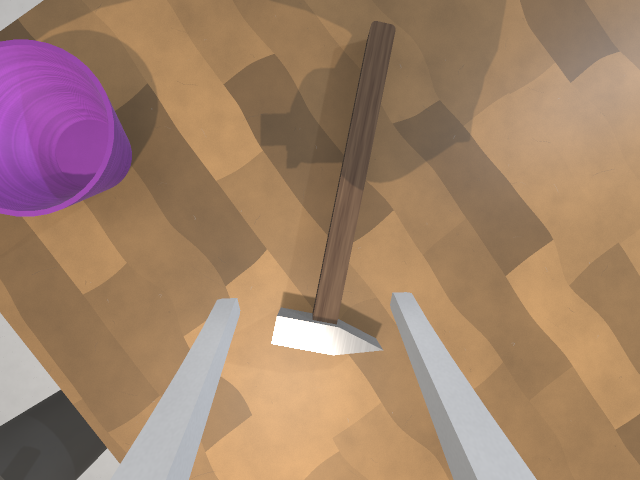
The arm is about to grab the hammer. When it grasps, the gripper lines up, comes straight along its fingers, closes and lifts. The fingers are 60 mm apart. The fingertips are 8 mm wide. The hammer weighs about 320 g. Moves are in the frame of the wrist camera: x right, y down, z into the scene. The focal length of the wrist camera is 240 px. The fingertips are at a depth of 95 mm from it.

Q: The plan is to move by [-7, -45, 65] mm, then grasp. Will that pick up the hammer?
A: No.

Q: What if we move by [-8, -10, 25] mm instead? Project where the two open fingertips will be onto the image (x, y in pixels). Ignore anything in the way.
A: [239, 270] and [360, 267]

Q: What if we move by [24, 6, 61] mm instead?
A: [308, 288] and [401, 284]
